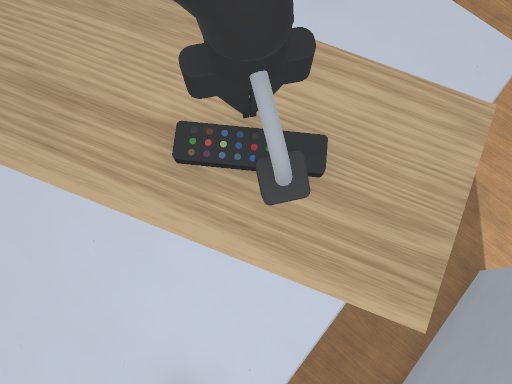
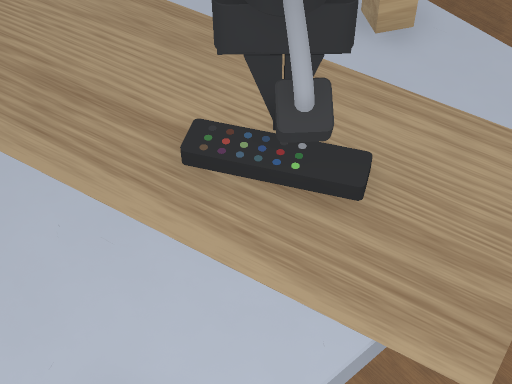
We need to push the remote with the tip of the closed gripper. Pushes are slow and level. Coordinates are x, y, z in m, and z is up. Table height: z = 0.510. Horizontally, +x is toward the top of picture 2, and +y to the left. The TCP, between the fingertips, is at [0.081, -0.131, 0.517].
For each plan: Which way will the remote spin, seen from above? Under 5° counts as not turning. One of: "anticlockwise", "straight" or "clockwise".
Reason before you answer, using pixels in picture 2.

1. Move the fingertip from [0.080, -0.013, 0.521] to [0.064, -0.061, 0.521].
Center of mass: [275, 158]
Path: [148, 125] to [201, 138]
The line of the push goes through the center of mass.
That leaves almost no lever to turn it.
Answer: straight
